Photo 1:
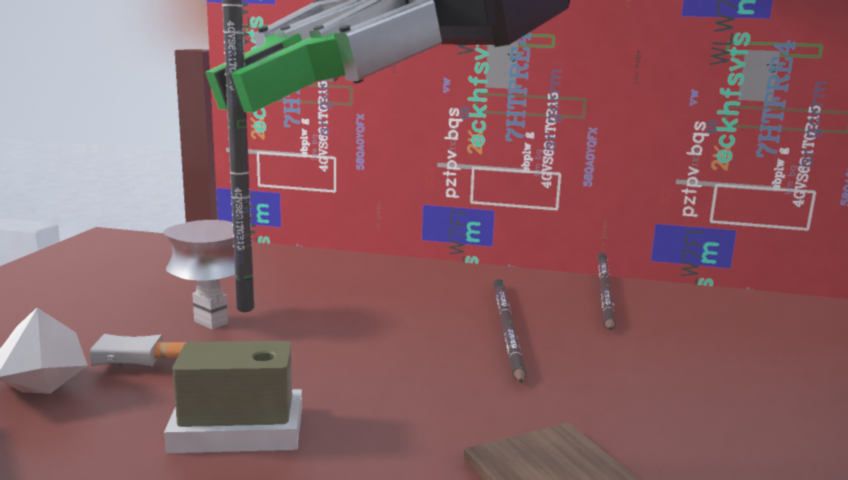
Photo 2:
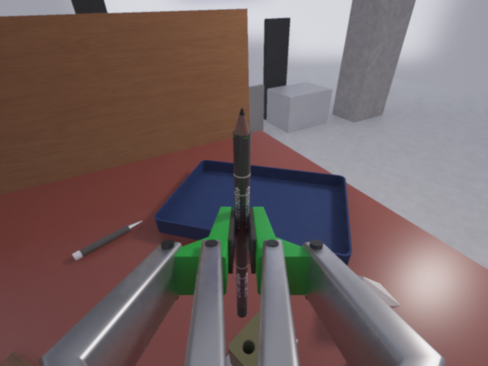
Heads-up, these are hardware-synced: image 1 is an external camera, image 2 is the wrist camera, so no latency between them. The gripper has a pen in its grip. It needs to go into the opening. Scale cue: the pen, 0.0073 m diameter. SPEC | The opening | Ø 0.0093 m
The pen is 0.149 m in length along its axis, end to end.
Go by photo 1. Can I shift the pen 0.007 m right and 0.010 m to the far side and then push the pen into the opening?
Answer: Not yet. Tilt the pen's back end 2 degrees to the near side, pivoting on its lower end. Then make that move, and slide it straight in.
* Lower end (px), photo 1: x=245, y=310
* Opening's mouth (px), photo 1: x=263, y=355
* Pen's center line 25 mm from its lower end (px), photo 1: x=243, y=252
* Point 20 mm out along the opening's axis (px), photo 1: x=262, y=313
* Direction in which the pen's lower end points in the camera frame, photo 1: [-0.02, 0.97, 0.25]
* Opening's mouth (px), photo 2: x=248, y=346
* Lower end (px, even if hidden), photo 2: x=241, y=313
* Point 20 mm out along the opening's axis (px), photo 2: x=247, y=334
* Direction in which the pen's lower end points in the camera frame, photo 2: [0.00, 0.81, 0.59]
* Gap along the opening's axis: 0.026 m
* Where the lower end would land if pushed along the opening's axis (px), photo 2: x=243, y=330
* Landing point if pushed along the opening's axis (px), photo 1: x=248, y=367
